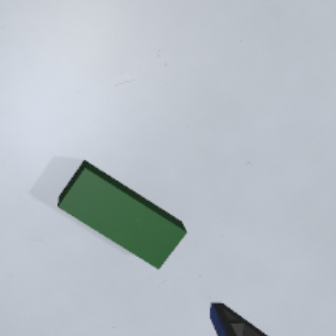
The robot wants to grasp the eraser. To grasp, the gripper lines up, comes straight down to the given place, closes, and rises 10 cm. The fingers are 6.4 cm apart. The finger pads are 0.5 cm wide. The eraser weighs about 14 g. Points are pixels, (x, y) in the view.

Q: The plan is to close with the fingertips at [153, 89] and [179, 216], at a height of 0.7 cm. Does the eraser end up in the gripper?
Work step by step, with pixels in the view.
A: Way in: a finger hits the eraser at [179, 228].
Answer: No
